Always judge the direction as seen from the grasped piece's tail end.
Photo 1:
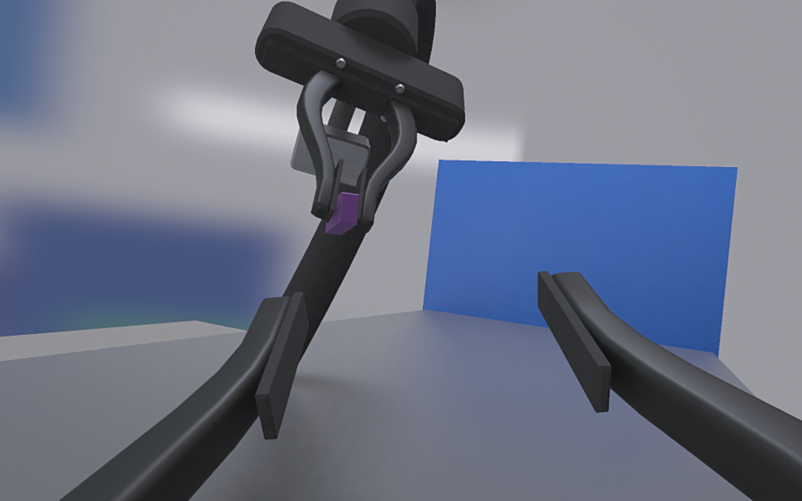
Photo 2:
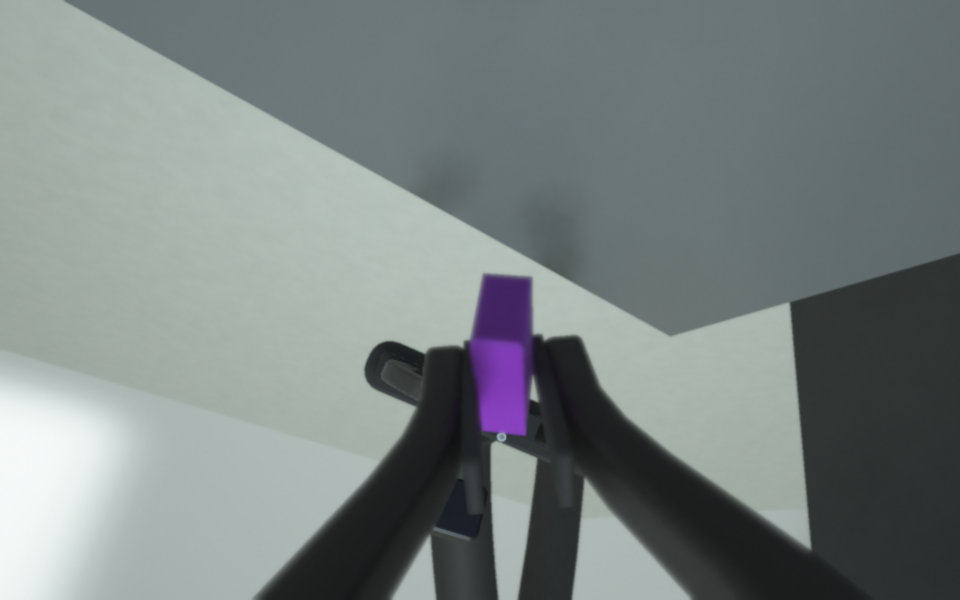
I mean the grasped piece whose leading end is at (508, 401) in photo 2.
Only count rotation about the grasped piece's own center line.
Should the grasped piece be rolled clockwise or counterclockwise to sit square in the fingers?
Counterclockwise

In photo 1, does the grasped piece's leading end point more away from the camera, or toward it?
Toward
